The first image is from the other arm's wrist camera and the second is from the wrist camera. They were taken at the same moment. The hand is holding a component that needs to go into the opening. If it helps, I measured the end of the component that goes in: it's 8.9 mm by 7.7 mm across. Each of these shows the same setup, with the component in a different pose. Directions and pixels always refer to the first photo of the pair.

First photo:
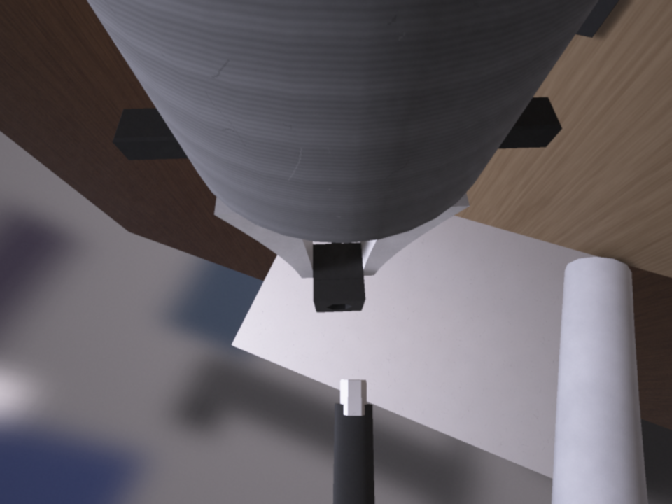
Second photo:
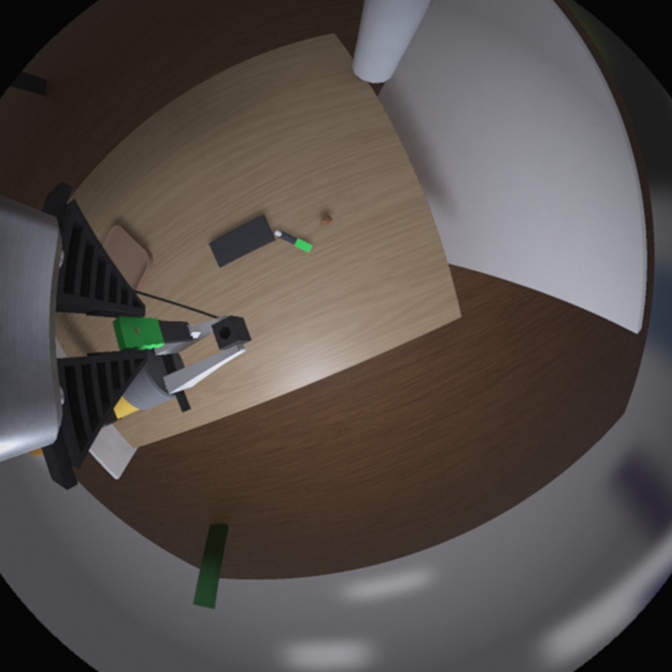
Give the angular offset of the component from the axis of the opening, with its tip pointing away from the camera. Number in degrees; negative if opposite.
-2
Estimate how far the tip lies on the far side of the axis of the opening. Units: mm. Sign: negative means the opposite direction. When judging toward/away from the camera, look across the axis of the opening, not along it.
-6.8
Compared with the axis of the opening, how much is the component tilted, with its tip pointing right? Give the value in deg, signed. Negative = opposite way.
+3
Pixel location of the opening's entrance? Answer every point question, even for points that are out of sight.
[339, 307]
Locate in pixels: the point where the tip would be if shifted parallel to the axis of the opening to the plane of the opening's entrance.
[349, 302]
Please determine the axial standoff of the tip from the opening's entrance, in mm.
27.0 mm

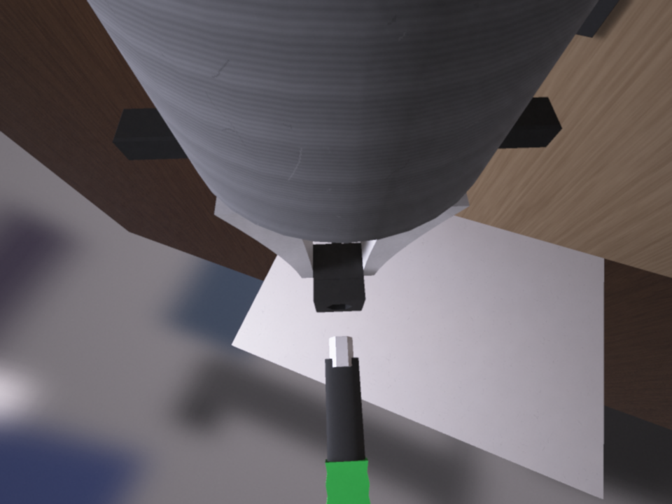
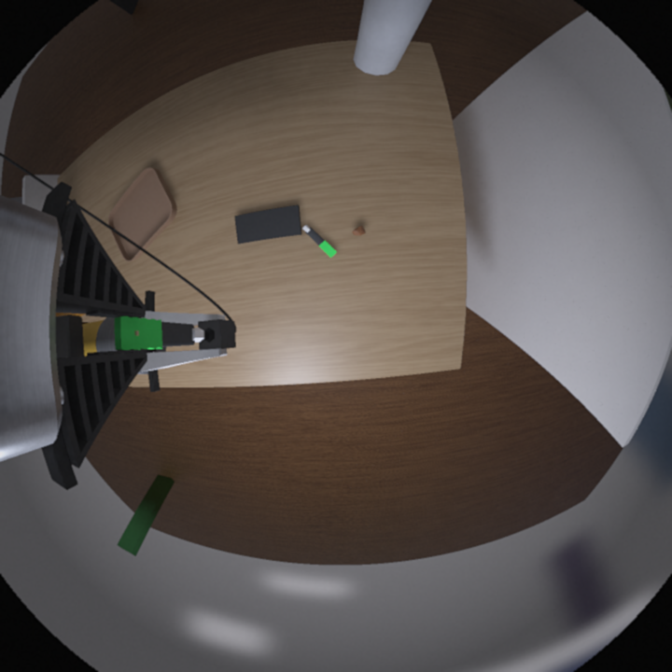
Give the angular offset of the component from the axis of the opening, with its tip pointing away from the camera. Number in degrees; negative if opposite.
0
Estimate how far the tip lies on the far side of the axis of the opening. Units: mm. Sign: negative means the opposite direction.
-0.2
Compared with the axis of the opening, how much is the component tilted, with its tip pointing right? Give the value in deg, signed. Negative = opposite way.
0
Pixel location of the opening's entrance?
[339, 307]
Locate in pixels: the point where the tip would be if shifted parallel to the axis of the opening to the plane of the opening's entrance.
[339, 306]
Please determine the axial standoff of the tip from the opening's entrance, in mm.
11.9 mm

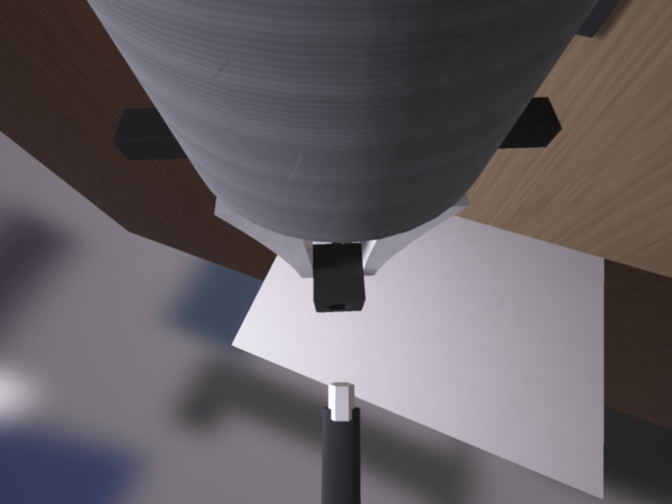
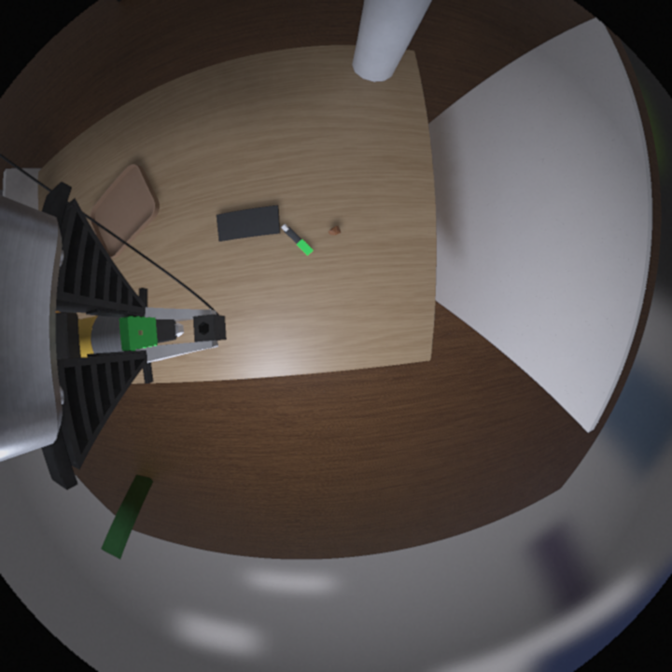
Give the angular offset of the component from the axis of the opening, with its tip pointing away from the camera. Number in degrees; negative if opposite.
-10
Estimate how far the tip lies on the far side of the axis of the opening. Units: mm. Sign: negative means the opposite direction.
-5.3
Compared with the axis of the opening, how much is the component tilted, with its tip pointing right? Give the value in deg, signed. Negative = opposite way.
+3
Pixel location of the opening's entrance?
[339, 307]
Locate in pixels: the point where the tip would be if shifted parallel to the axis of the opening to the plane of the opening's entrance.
[338, 303]
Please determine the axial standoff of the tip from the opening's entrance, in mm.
28.3 mm

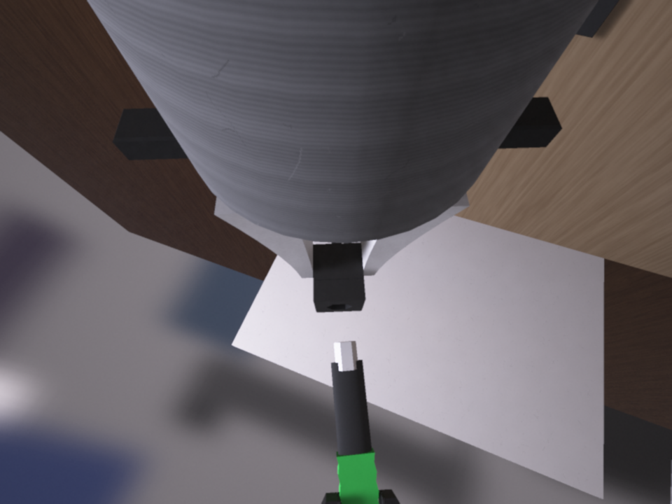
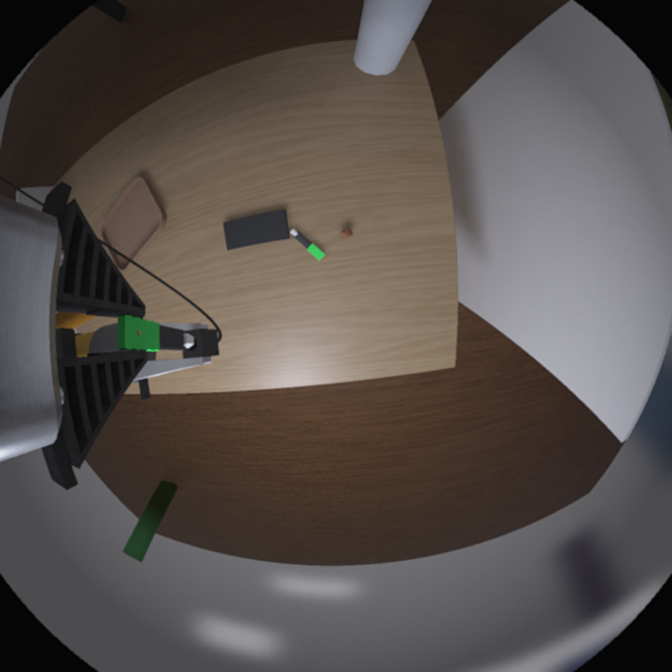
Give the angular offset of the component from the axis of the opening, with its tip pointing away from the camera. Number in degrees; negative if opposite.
-9
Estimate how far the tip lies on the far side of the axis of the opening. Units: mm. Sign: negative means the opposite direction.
+6.7
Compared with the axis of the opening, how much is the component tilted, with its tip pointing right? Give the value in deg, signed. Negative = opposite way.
-3
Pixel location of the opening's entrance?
[339, 307]
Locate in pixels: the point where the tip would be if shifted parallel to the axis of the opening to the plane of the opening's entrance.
[343, 310]
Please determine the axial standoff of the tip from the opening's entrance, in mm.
12.7 mm

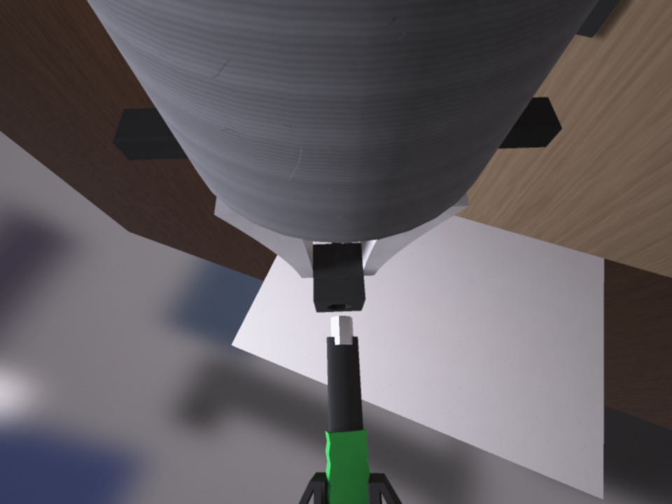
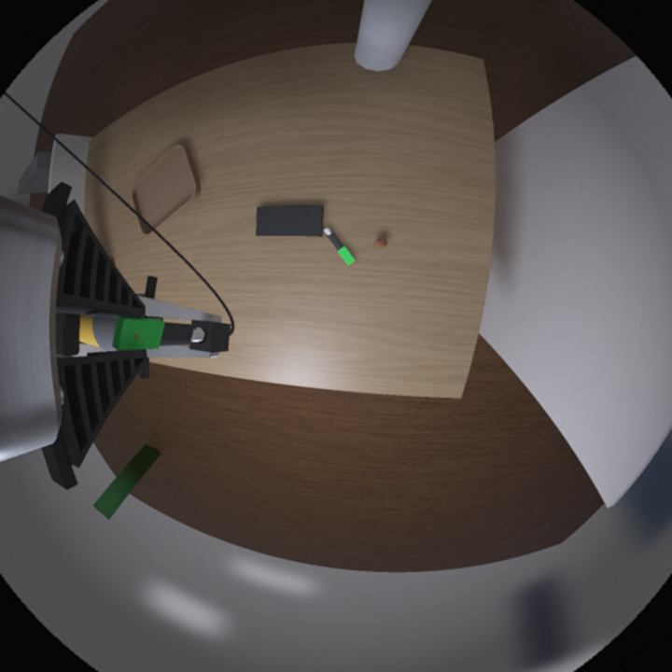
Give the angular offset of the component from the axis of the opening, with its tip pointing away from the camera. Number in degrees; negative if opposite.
-2
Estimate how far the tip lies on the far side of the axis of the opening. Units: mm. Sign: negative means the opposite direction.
+1.5
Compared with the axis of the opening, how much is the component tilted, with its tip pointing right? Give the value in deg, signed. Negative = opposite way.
0
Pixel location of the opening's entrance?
[339, 307]
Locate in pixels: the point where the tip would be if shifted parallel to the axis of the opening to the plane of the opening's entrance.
[341, 307]
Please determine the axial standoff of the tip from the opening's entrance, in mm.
3.9 mm
